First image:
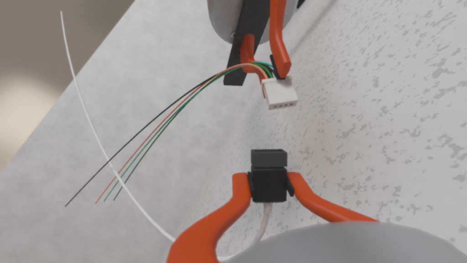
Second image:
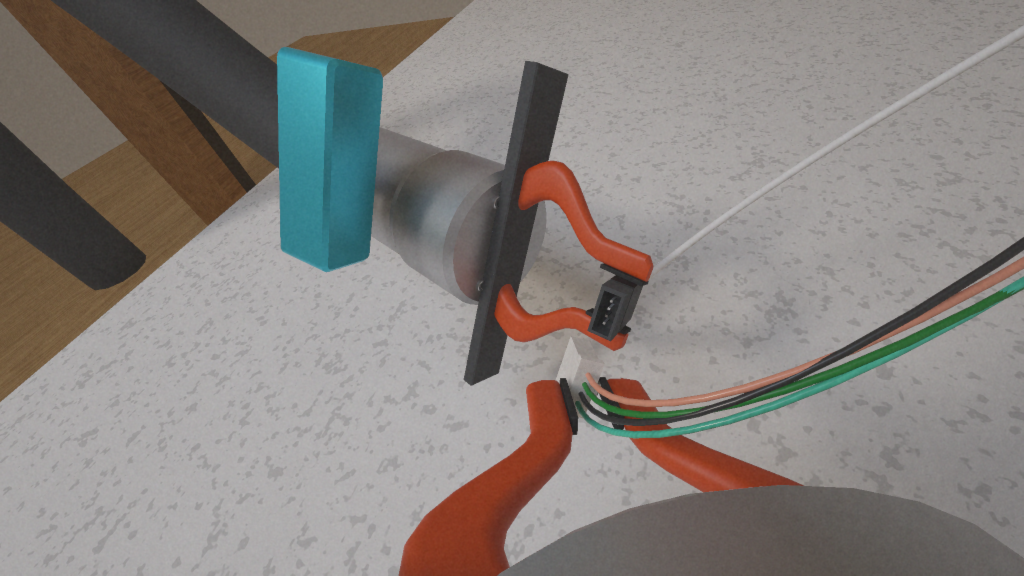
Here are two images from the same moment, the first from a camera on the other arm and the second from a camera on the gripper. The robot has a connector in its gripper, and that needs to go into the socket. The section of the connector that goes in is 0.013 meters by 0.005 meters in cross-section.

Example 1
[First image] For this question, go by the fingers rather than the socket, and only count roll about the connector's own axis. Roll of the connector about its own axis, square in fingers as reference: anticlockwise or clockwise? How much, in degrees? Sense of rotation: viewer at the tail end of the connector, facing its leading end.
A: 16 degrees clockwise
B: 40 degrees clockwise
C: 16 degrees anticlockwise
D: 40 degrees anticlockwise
A

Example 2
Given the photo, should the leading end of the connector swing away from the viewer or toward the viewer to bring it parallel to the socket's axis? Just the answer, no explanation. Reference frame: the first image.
away

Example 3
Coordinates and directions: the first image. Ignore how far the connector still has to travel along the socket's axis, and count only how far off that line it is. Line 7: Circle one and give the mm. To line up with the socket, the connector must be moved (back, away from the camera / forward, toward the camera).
Forward, toward the camera, 1.5 mm

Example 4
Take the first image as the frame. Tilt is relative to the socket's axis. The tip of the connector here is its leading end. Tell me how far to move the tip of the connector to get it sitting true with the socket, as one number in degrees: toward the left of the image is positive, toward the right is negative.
14°

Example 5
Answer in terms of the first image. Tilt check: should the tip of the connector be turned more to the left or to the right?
left

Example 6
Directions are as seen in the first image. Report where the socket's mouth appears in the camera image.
[268, 150]

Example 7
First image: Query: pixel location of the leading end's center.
[283, 105]

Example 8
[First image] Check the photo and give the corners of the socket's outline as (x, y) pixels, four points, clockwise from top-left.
[253, 149], [280, 149], [284, 151], [255, 151]

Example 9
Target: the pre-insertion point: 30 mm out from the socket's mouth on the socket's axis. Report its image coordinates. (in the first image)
[268, 85]

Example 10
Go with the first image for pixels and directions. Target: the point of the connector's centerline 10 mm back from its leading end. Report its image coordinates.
[278, 88]

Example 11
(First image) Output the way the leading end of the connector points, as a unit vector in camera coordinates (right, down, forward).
[0.14, 0.89, -0.43]

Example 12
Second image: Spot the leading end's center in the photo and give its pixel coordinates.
[572, 360]

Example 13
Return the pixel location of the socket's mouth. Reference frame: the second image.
[606, 313]

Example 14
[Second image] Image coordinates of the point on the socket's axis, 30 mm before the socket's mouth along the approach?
[565, 351]

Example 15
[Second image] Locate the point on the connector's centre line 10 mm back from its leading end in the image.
[579, 379]

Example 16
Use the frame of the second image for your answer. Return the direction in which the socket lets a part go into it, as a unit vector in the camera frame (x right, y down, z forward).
[0.51, -0.24, 0.82]

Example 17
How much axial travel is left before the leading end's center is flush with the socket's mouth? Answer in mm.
21.0 mm

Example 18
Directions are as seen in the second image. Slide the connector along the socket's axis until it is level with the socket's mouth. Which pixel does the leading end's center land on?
[599, 333]

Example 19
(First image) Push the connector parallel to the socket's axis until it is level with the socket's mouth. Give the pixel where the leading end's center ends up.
[282, 150]
